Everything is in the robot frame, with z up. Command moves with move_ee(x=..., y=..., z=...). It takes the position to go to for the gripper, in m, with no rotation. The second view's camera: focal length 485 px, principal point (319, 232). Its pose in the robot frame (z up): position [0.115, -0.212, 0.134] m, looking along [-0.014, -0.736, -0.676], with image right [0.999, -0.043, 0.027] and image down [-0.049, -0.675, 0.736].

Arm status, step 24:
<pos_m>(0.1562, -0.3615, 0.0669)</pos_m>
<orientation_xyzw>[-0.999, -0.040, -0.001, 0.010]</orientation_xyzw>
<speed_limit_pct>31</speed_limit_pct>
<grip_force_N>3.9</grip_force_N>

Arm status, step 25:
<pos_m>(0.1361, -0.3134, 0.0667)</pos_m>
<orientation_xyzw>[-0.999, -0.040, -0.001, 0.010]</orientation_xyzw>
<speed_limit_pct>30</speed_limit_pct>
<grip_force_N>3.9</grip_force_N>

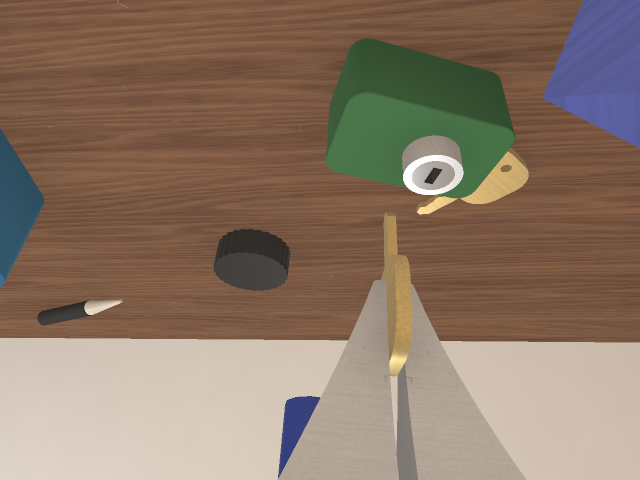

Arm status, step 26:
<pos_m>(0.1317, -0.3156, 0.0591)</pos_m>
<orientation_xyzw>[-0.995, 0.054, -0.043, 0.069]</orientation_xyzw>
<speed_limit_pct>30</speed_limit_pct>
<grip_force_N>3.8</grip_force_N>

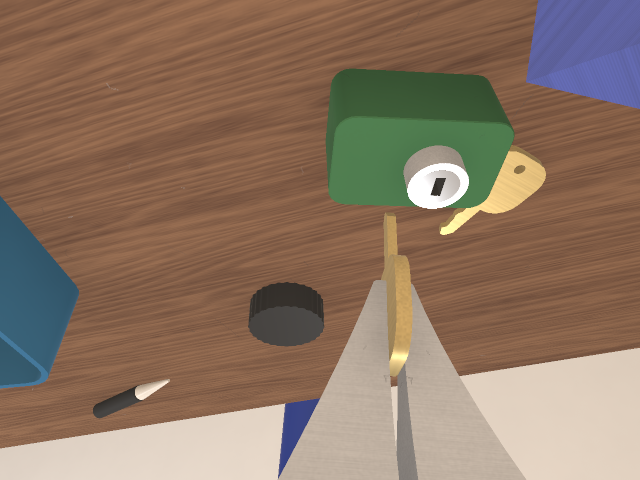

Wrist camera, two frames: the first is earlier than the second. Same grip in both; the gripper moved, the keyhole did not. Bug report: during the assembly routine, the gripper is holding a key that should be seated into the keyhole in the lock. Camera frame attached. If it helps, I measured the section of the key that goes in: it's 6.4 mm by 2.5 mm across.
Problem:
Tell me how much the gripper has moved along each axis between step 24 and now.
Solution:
(-0.0245, 0.0459, -0.0078)
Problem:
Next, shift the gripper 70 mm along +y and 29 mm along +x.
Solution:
move_ee(x=0.1607, y=-0.2456, z=0.0591)
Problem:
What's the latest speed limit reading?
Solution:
30%
